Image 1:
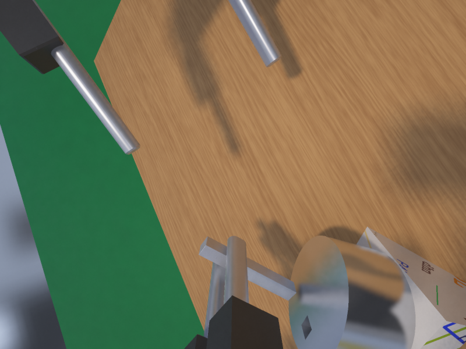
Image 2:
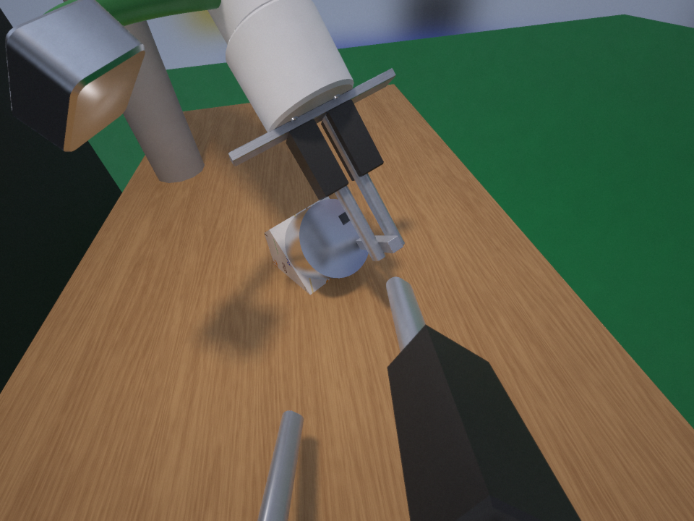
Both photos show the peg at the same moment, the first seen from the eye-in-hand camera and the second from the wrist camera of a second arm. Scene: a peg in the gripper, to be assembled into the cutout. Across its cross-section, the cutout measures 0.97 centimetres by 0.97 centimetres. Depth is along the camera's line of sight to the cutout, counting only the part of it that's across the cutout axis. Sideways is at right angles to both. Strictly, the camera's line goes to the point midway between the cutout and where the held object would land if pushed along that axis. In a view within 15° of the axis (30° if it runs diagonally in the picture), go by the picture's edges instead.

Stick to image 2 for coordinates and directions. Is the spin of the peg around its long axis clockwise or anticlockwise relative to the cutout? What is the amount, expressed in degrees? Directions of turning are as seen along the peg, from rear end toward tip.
0°
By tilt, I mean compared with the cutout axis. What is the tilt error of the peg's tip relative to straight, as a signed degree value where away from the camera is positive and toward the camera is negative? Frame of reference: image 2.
+15°
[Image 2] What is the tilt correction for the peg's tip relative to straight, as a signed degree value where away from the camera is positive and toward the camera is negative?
-15°
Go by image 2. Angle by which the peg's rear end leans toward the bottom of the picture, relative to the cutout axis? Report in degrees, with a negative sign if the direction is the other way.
5
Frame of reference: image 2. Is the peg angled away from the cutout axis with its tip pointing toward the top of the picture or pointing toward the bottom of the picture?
Up
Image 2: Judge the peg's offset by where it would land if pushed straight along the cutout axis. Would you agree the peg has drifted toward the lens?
No
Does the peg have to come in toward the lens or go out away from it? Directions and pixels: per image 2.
in
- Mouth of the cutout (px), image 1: [306, 327]
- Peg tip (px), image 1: [291, 291]
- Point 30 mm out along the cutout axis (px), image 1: [260, 317]
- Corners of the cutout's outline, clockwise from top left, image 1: [307, 315], [311, 329], [305, 339], [301, 324]
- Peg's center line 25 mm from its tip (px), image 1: [263, 276]
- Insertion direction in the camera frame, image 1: [0.96, 0.27, 0.11]
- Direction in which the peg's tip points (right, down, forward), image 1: [0.84, 0.51, 0.20]
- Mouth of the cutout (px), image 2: [344, 218]
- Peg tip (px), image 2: [362, 242]
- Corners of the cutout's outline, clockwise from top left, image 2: [338, 216], [345, 211], [350, 220], [343, 225]
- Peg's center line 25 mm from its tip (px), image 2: [371, 243]
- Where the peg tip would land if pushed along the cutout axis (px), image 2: [360, 242]
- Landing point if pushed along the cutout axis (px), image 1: [295, 292]
